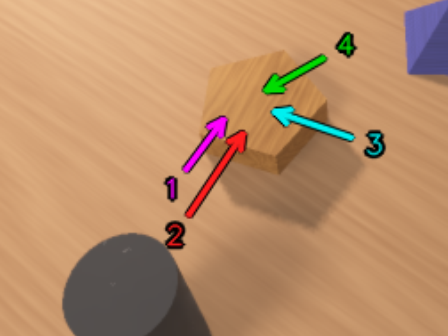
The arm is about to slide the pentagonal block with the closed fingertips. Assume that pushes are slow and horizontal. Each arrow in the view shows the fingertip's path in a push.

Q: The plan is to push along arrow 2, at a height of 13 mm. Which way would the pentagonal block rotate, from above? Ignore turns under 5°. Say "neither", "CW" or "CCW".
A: neither
